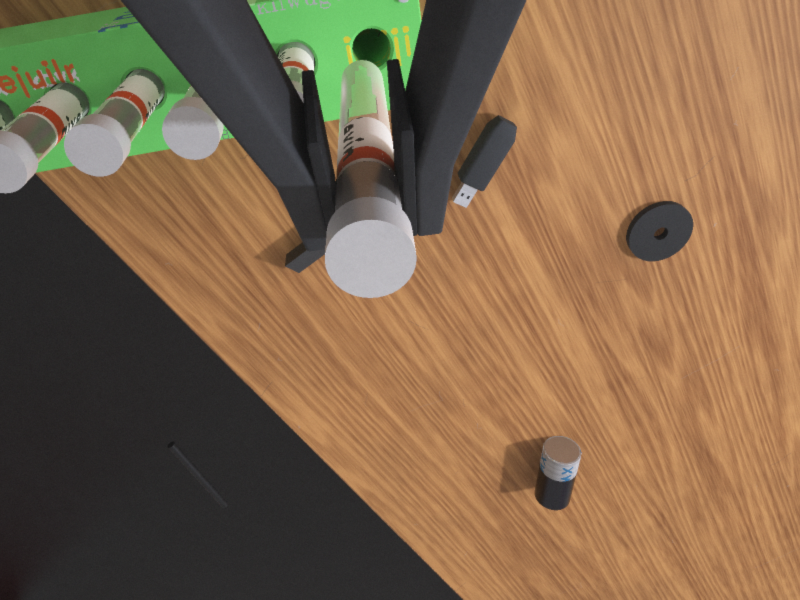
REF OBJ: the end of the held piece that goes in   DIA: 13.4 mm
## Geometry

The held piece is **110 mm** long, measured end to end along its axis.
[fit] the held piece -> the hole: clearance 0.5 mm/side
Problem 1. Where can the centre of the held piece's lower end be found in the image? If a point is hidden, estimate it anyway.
(362, 80)

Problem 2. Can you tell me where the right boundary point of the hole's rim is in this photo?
(391, 49)

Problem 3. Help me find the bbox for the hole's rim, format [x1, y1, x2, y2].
[352, 28, 391, 69]

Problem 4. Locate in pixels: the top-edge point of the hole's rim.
(371, 28)

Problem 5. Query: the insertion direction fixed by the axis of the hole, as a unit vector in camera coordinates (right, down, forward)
[-0.10, -0.56, 0.82]

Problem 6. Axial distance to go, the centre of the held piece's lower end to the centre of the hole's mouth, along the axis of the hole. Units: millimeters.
Can't tell exactly from nearly end-on: about 35 to 61 mm. A look from the side would help.

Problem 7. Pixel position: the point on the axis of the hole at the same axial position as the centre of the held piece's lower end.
(379, 77)

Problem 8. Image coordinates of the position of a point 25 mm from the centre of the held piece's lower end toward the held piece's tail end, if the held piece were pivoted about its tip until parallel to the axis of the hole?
(366, 105)

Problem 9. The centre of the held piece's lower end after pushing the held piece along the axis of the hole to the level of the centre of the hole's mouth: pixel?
(356, 52)

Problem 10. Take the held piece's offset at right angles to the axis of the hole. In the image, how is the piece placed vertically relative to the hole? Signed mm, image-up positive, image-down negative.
-0.8 mm

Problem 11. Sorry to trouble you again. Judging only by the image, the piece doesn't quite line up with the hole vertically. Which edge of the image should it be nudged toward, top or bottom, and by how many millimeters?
Top, 0.8 mm

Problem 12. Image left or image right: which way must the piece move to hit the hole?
Image right

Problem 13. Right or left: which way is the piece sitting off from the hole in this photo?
left

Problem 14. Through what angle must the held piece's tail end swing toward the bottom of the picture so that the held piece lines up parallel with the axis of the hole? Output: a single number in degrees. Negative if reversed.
0

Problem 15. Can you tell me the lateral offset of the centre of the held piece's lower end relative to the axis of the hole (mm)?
5.6
